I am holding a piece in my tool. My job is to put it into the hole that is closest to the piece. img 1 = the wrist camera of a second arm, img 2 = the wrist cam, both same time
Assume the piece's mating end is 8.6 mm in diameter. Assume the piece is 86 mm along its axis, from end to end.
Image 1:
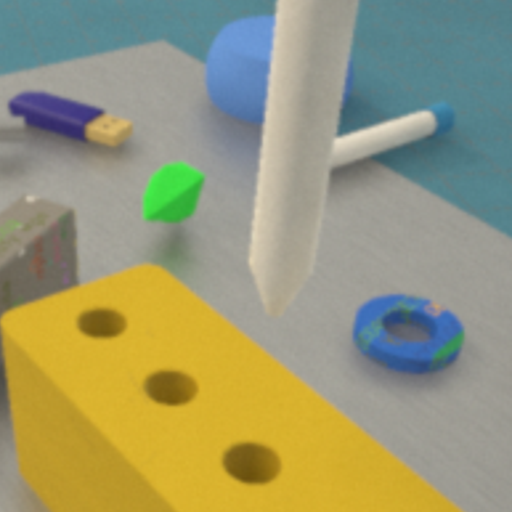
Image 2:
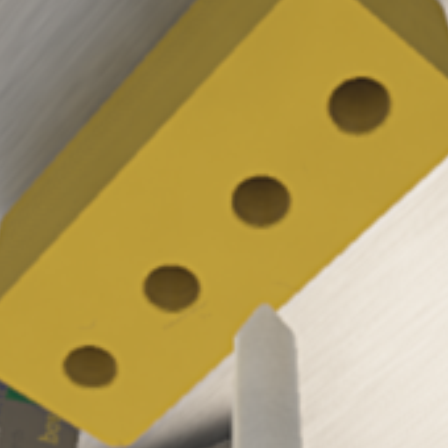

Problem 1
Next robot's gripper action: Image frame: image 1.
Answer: It's lined up and straight, so push it straight in.
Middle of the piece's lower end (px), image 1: (274, 312)
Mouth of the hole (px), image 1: (253, 461)
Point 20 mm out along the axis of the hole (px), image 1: (266, 365)
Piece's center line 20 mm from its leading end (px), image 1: (293, 179)
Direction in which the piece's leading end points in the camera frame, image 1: [-0.04, 0.70, 0.71]
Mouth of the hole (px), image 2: (261, 202)
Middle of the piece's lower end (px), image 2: (264, 310)
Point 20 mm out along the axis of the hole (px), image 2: (262, 272)
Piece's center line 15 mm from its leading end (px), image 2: (266, 377)
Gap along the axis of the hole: 29.8 mm
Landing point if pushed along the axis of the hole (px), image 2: (262, 201)
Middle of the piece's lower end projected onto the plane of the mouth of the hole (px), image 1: (253, 462)
